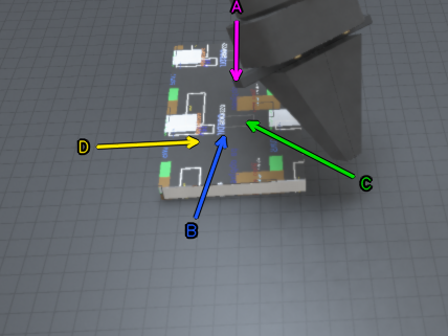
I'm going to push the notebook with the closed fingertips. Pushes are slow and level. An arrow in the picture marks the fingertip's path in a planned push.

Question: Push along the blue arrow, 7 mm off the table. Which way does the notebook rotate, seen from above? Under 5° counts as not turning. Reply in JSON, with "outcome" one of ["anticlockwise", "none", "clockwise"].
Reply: {"outcome": "none"}
